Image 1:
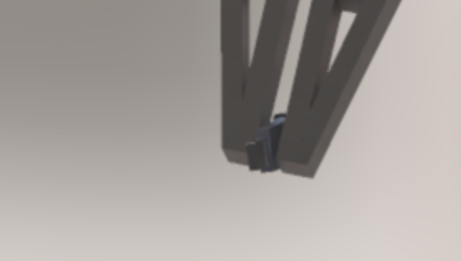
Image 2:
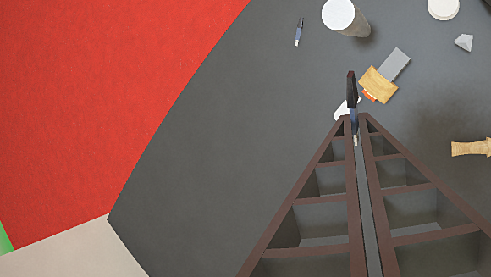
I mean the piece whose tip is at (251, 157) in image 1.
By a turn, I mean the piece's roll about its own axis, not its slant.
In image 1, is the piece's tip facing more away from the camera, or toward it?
Toward
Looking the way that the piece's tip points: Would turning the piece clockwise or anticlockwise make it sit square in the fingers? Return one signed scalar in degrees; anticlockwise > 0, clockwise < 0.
17
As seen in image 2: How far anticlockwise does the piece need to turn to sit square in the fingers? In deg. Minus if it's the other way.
17
